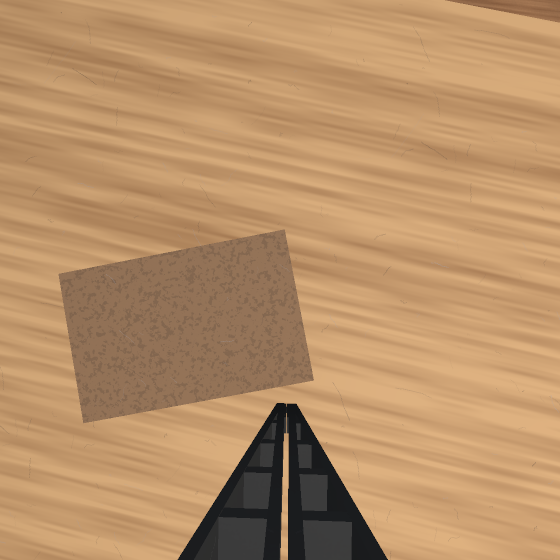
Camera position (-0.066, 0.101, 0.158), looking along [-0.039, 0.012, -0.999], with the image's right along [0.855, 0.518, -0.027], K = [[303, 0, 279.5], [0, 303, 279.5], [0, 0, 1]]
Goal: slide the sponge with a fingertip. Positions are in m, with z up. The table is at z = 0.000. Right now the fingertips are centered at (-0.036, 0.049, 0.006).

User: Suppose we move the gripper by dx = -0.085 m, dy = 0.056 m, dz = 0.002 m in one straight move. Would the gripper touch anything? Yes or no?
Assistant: Yes

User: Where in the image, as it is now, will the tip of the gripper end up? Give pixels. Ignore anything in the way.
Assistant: (200, 225)

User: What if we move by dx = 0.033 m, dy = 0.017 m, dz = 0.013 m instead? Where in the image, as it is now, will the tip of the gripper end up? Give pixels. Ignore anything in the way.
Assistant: (367, 429)

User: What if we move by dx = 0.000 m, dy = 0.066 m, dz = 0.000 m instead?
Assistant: (355, 295)
